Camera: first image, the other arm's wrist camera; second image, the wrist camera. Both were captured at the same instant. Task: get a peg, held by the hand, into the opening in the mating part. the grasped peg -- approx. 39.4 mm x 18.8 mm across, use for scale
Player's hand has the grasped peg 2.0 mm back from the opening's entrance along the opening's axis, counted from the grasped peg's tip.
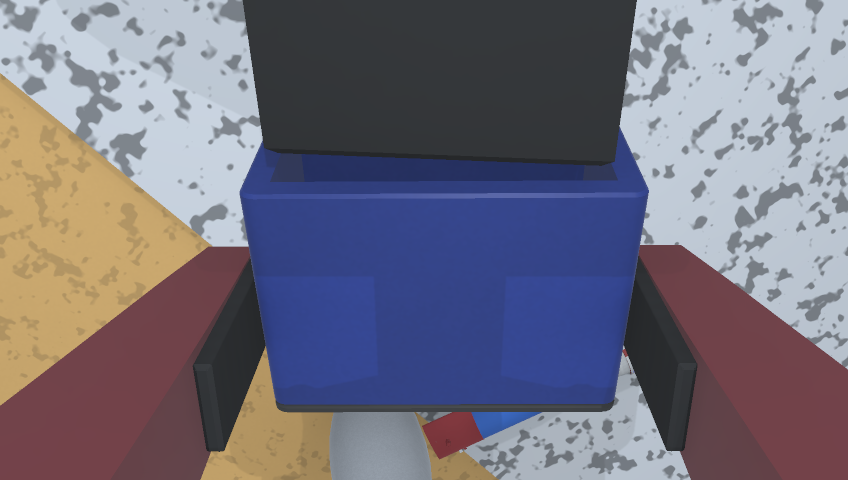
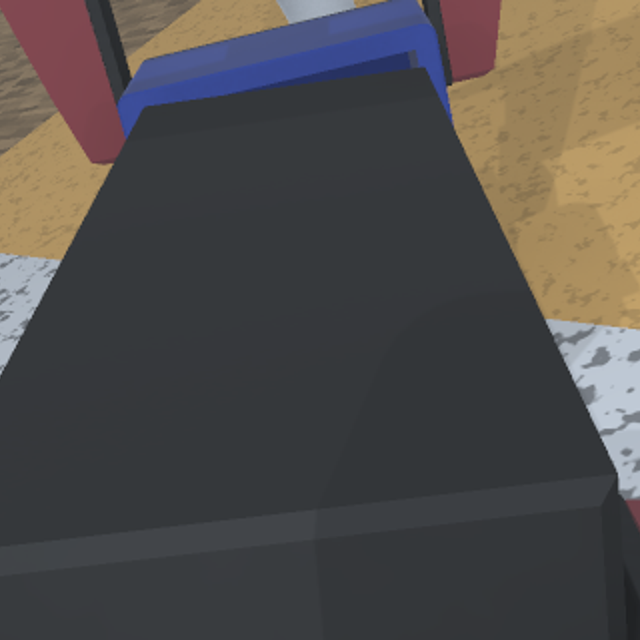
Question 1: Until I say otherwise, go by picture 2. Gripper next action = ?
Twist the peg 5 deg counterclockwise, as seen from its back end. Then guide it straight in.
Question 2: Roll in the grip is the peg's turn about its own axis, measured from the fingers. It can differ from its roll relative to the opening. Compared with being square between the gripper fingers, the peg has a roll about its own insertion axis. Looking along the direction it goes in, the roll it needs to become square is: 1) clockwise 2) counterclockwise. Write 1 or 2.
1
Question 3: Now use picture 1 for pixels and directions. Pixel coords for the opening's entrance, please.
(443, 144)
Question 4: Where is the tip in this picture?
(443, 128)
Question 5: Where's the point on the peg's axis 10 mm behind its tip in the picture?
(443, 49)
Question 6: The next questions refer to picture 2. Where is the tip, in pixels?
(292, 151)
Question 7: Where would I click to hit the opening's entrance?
(292, 148)
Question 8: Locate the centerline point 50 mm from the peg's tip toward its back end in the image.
(289, 244)
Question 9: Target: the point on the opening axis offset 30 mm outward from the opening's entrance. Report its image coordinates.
(291, 197)
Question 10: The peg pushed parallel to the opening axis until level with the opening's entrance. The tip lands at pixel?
(292, 148)
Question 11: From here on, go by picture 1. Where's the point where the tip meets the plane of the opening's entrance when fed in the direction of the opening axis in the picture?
(443, 143)
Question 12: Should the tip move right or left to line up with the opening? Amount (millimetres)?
0 mm
